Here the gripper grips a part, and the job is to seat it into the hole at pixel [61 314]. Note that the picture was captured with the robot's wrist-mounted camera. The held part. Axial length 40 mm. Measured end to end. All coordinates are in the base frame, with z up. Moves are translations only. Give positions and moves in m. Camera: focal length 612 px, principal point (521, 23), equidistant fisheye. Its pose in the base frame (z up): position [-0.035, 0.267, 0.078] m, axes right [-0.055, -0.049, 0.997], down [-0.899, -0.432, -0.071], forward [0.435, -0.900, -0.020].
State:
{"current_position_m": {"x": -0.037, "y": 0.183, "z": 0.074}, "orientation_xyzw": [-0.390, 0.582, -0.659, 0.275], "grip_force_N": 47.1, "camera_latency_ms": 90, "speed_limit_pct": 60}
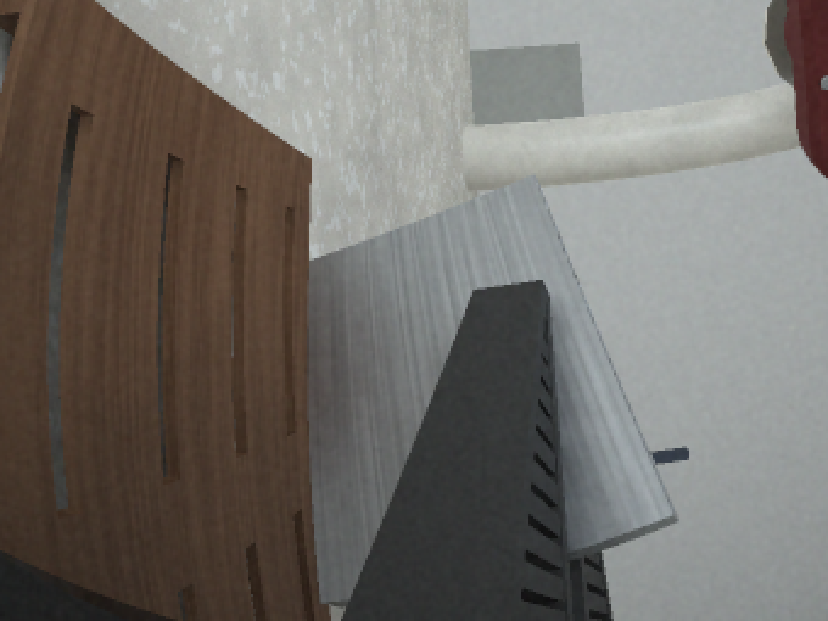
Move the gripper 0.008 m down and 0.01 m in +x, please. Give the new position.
{"x": -0.027, "y": 0.183, "z": 0.066}
